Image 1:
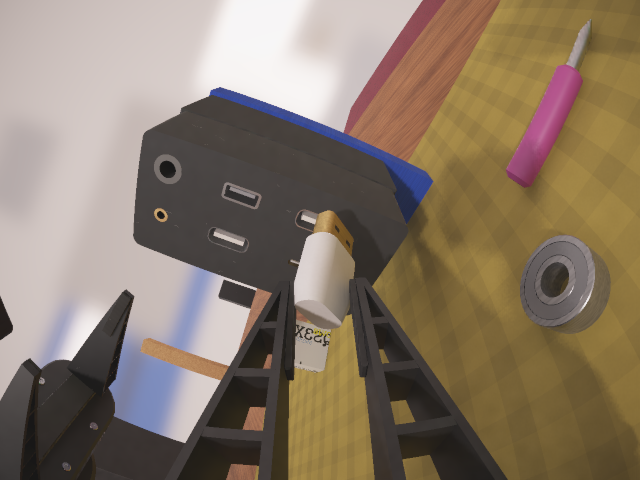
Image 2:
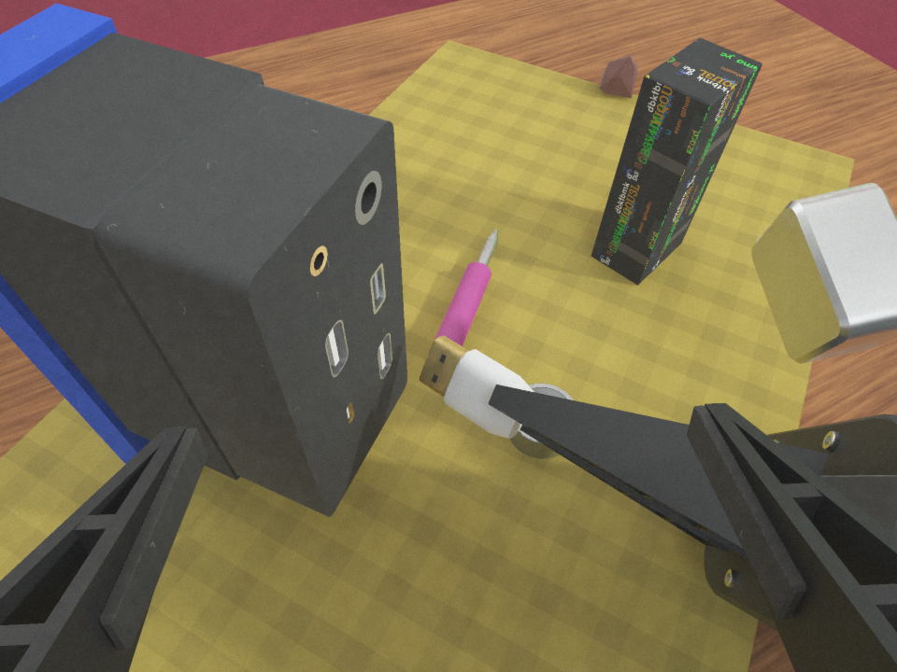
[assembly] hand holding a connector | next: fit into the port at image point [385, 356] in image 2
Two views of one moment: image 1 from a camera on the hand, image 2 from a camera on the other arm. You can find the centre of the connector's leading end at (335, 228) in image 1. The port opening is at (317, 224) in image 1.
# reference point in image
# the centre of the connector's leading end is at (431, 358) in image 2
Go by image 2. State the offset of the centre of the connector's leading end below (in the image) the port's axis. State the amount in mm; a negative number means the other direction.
-4
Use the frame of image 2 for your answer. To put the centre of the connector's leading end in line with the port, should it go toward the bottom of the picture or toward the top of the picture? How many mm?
Down, 4 mm
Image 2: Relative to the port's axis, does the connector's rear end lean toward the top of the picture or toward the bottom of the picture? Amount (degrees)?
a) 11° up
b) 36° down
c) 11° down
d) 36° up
c
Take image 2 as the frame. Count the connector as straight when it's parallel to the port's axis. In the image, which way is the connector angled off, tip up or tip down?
Tip up
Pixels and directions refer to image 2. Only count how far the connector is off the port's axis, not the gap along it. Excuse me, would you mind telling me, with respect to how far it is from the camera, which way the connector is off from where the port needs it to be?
Too far from the camera
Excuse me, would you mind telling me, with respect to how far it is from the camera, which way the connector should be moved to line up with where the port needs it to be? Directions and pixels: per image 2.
Nearer the camera
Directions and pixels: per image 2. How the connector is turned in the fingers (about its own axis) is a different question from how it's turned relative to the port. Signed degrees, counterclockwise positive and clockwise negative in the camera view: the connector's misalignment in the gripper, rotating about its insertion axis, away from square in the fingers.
31°
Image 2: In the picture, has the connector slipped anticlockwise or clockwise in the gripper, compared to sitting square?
anticlockwise
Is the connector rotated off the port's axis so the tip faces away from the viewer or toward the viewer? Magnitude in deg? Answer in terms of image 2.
Away, 10°
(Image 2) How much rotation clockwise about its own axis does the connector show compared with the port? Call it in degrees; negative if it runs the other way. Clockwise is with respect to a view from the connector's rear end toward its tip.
36
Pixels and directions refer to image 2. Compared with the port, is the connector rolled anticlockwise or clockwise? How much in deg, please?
Clockwise, 36°
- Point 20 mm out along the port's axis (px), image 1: (316, 257)
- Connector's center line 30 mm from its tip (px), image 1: (320, 307)
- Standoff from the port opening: 12 mm
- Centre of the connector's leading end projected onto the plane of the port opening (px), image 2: (396, 345)
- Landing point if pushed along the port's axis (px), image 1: (335, 211)
